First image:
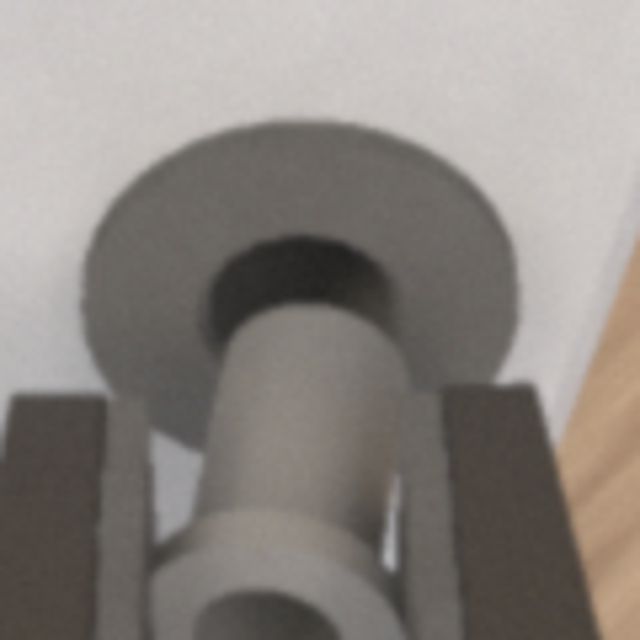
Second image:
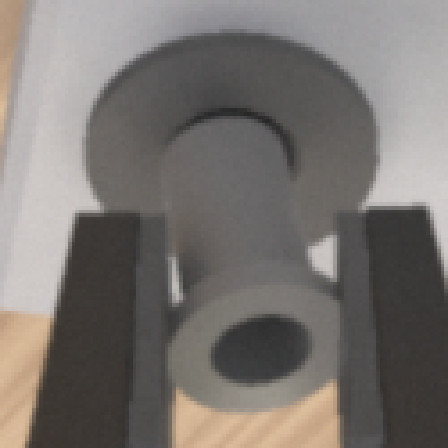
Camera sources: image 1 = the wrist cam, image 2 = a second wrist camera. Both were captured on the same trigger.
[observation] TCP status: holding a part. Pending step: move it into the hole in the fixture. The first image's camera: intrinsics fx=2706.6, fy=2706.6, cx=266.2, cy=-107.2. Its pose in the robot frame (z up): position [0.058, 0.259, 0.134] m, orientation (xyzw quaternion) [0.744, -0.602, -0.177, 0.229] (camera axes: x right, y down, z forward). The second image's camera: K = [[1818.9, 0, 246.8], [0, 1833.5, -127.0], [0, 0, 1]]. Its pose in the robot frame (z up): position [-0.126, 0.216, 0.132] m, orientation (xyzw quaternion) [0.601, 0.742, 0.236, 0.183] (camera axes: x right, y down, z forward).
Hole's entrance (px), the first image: [300, 314]
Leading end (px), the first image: [316, 375]
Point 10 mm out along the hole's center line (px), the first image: [305, 458]
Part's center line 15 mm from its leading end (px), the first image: [275, 603]
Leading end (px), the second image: [222, 164]
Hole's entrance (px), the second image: [231, 161]
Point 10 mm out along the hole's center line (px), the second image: [232, 261]
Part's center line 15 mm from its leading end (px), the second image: [255, 323]
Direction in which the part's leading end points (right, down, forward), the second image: [-0.16, -0.57, 0.80]
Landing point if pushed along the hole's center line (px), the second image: [222, 141]
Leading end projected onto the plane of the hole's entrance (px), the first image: [314, 342]
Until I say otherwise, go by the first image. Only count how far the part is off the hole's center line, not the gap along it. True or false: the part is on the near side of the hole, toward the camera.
False
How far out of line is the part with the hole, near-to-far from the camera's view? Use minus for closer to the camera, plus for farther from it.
+2.0 mm
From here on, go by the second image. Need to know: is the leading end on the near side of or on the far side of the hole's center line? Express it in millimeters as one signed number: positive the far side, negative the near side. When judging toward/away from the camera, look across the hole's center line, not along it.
-2.0
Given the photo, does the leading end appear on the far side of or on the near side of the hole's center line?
Near side
